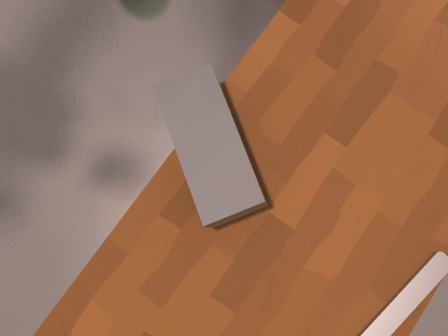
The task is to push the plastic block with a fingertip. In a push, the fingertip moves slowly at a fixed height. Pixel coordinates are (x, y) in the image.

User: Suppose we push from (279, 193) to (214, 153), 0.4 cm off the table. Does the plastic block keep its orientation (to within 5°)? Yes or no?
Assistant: No
